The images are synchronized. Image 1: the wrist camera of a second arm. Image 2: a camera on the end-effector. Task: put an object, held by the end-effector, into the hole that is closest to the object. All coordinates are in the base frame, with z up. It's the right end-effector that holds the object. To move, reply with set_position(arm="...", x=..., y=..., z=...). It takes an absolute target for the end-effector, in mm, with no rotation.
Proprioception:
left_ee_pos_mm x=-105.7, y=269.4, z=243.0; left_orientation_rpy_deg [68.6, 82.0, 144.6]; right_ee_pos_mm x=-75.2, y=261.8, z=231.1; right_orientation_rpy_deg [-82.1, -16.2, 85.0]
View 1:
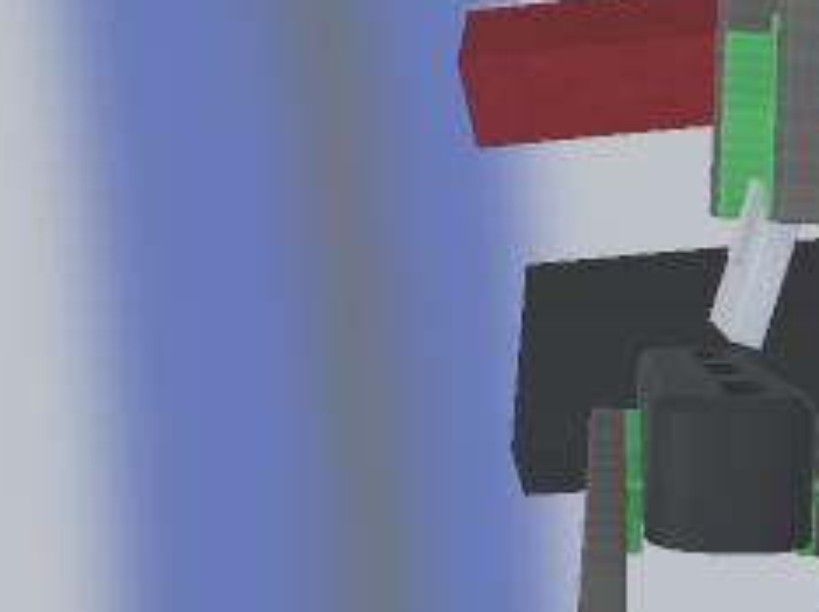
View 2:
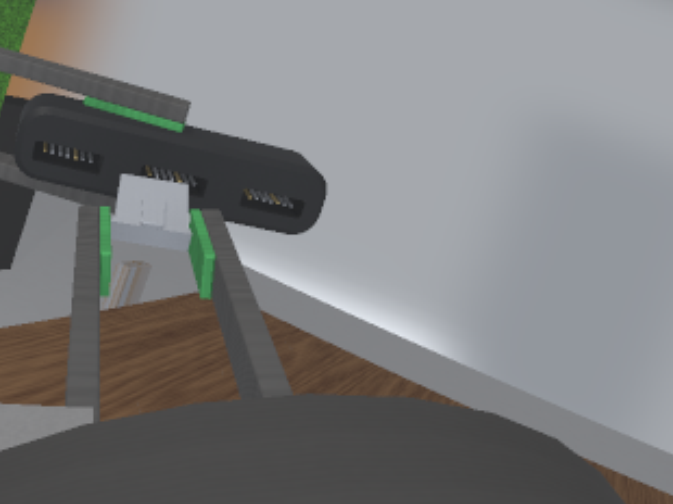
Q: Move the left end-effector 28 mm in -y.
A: set_position(arm="left", x=-105.7, y=241.4, z=243.0)
